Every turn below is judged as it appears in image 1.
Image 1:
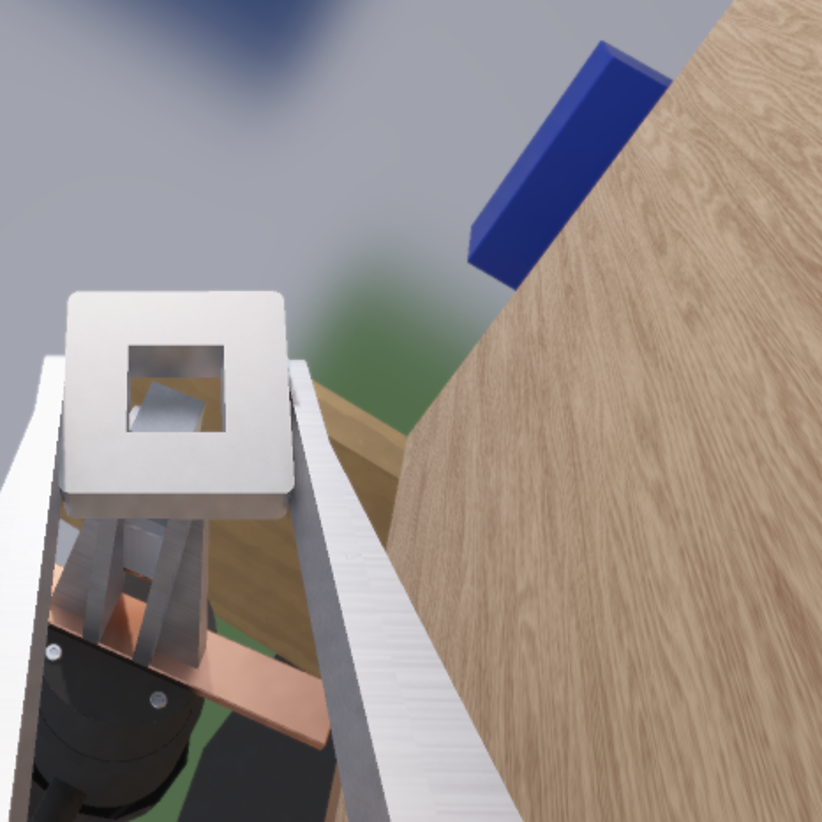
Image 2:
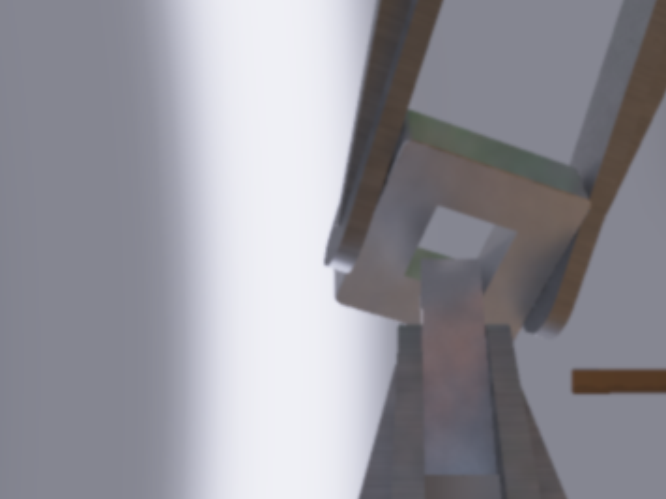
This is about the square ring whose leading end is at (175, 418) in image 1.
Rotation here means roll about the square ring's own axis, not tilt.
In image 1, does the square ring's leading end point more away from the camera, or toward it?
away
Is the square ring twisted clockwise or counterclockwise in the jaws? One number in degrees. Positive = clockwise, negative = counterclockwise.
0
